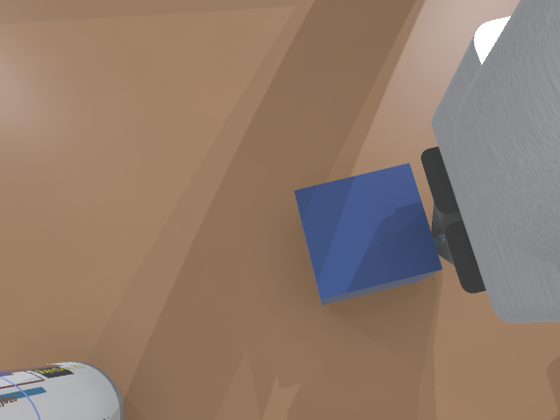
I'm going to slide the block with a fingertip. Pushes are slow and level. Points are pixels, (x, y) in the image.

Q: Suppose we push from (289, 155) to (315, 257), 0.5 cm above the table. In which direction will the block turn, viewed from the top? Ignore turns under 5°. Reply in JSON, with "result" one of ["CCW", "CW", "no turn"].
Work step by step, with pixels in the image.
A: In the image, it goes mostly down.
The center of mass is at (361, 239). Projected to the push's height, it's at (358, 247).
The push's line passes left of the center of mass.
Pushing down, left of the center of mass, turns it counterclockwise.
Answer: {"result": "CCW"}
